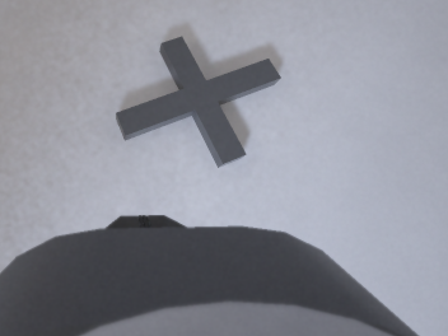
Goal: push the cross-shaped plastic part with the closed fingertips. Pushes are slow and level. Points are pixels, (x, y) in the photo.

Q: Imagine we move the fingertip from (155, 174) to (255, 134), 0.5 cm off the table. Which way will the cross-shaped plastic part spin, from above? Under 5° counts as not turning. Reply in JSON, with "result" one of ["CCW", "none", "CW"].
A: {"result": "CCW"}
